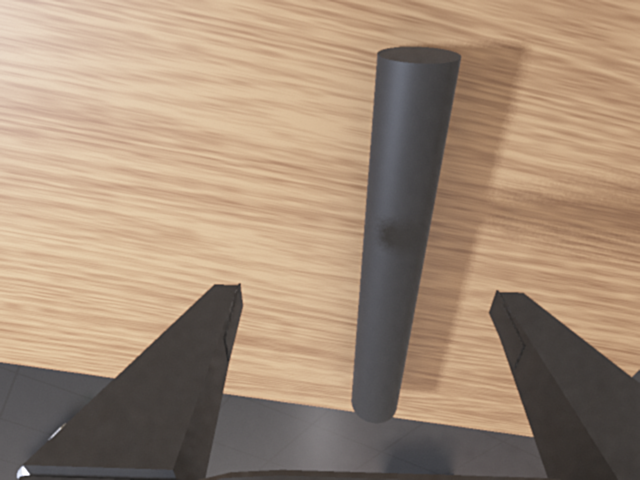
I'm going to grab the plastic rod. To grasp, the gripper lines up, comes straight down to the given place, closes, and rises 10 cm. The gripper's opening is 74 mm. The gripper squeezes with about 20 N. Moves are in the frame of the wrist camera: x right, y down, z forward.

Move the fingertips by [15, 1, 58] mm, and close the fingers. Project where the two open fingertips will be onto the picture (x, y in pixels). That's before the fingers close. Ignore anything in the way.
[302, 280] and [472, 284]

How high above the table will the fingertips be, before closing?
15 mm

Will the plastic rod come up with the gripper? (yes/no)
yes

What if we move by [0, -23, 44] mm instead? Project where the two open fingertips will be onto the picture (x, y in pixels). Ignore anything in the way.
[262, 224] and [447, 228]

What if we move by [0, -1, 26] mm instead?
[255, 282] and [462, 288]

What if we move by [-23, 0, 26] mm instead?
[191, 284] and [397, 290]

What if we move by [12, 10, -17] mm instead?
[277, 342] and [566, 350]

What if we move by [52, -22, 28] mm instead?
[400, 224] and [604, 230]

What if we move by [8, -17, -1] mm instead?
[269, 238] and [520, 244]

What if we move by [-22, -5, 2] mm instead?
[170, 277] and [416, 284]
